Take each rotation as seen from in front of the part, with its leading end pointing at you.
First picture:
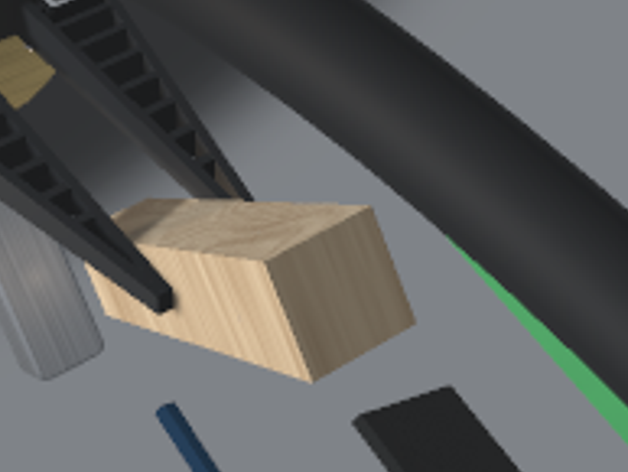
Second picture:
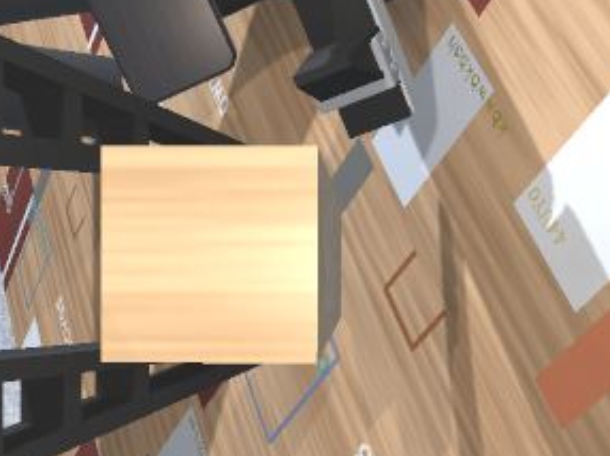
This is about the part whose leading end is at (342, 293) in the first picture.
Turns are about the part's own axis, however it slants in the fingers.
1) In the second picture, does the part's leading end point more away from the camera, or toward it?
Away
